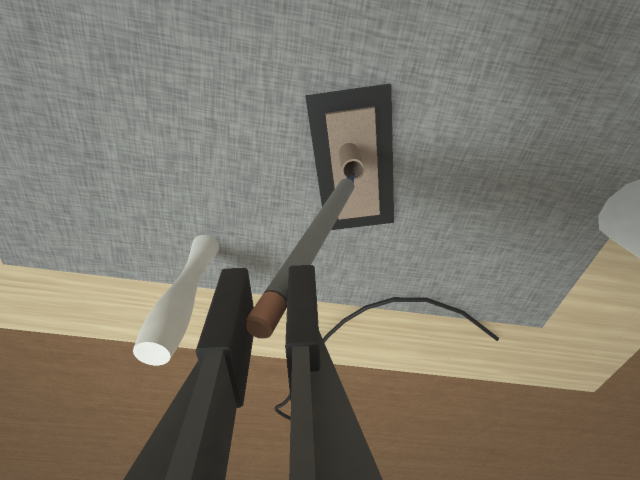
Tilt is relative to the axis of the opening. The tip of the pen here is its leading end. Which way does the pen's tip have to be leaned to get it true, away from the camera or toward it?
Toward
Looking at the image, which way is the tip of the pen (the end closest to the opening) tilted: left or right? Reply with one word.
right
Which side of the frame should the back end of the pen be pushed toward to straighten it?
Right
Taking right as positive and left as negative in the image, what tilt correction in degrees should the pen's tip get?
-17.1°
